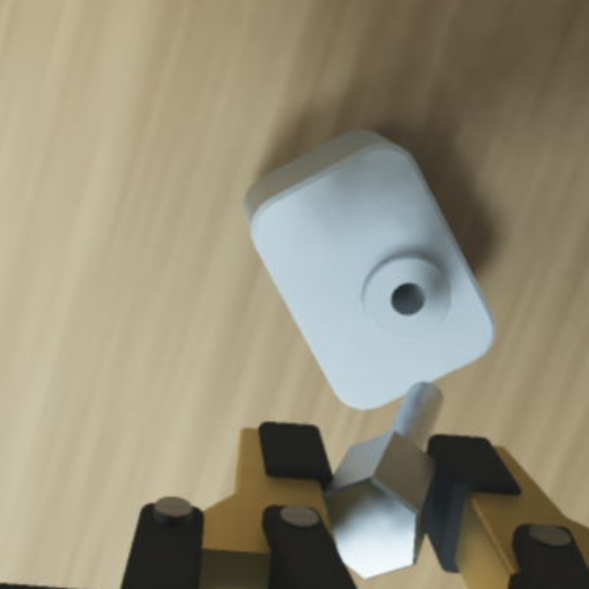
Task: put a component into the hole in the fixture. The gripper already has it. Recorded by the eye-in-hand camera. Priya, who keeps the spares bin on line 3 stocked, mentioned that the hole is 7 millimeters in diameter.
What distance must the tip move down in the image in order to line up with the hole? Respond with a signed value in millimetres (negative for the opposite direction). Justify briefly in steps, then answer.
Tip at (424, 399), hole at (408, 299)
Gap along the axis ≈ 25.4 mm
Pushed straight in, it lands at (395, 353)
Its miss has a component of 54.9 px down in the image
Scale that way ≈ 4.68 px/mm
Offset = 54.9 / 4.68 = 11.7 mm
=> -11.7

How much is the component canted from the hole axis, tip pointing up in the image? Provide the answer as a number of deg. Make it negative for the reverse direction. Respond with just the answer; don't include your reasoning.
-3

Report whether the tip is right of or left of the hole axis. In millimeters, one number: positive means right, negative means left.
-1.9

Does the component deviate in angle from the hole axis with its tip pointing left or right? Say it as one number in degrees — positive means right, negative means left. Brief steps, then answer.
Tip at (424, 399)
50 mm back along its center line: (377, 507)
If it were straight, that would be at (516, 538)
The difference has a component of 133.2 px left
At about 7.56 px/mm, that's 133.2 / 7.56 = 17.6 mm
Its rear end leans asin(17.6 / 50) = 21° that way, so its tip points right
=> +21

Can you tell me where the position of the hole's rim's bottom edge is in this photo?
(407, 315)

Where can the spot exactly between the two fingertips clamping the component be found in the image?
(368, 471)

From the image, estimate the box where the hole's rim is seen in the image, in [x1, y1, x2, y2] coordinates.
[390, 282, 425, 315]

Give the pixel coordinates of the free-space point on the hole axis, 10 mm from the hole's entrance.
(419, 313)

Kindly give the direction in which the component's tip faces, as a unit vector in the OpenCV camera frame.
[0.40, -0.16, 0.90]
